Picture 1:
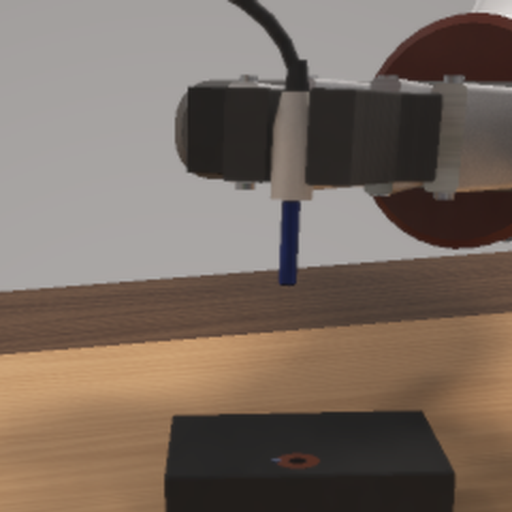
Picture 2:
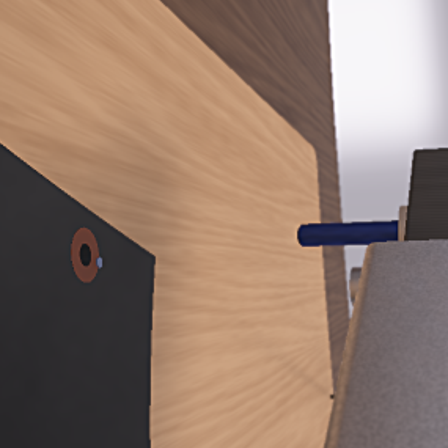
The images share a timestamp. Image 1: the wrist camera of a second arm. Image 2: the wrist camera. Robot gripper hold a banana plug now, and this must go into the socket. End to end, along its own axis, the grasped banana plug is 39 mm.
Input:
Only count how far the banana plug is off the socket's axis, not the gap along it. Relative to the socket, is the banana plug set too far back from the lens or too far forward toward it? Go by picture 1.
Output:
Too far forward toward the lens, 2 mm.
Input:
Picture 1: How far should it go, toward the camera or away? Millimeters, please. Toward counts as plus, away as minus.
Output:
-2 mm
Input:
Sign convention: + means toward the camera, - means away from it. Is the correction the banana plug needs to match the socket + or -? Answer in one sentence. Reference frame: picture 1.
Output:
The correction is -.
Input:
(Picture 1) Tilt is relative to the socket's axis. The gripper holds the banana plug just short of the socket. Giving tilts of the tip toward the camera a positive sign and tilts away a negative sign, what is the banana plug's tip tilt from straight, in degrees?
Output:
+4°
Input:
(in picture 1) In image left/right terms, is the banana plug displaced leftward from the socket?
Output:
Yes
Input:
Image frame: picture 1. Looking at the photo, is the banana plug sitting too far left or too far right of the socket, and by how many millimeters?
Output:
Too far left, 3 mm
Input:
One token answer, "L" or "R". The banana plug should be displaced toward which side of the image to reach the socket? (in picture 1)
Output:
R
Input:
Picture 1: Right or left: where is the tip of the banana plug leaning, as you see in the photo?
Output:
left
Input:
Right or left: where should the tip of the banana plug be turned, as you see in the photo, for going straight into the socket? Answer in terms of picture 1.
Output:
right
